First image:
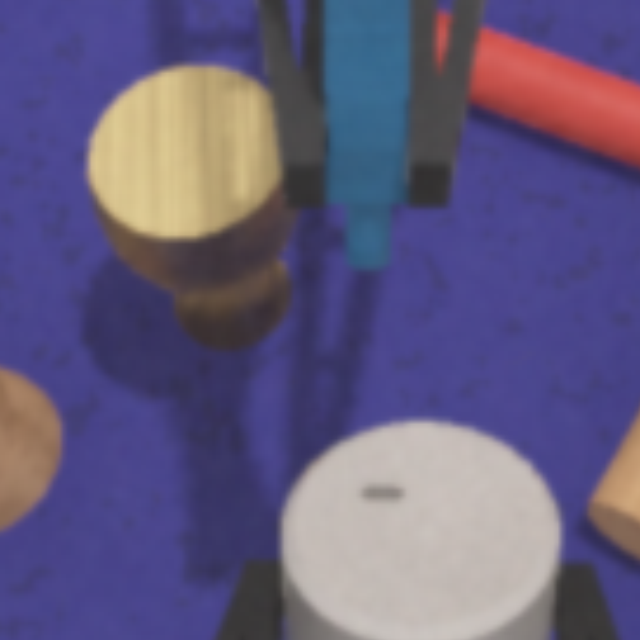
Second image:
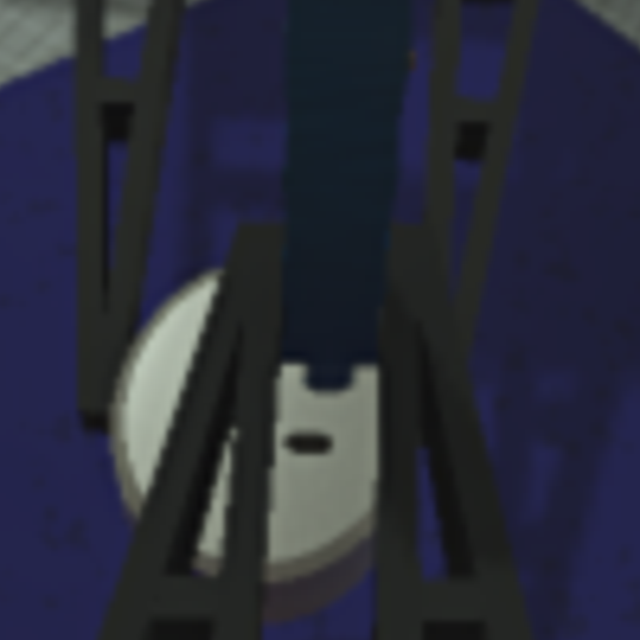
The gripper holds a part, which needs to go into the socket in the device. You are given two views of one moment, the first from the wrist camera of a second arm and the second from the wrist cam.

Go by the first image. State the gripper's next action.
Swing the part's tail end 3° further from the camera, pivoting on its leading end. Move the part 1.4 mm to the right and 3.1 mm nearer to the camera. Then guide it straight in.

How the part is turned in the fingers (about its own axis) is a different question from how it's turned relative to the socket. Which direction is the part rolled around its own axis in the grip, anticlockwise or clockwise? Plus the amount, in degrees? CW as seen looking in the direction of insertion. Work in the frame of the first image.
Unclear from this view: probably between 22° clockwise and 9° anticlockwise. A closer look or another angle would help.

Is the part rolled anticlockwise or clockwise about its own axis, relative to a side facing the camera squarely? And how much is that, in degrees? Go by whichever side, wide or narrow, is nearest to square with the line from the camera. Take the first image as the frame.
Hard to tell from this view: probably between 29° clockwise and 6° anticlockwise. I'd look again from closer, or from another side.
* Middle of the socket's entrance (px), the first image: (382,493)
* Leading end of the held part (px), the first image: (368,263)
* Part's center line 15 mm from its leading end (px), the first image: (367,128)
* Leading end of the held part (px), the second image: (328,384)
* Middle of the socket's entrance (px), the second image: (308,443)
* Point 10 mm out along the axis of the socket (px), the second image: (309,406)
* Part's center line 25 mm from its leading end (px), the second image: (336,244)
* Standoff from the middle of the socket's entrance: 25.5 mm
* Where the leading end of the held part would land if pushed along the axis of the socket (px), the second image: (322,481)
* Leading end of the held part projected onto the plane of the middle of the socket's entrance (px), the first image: (368,469)
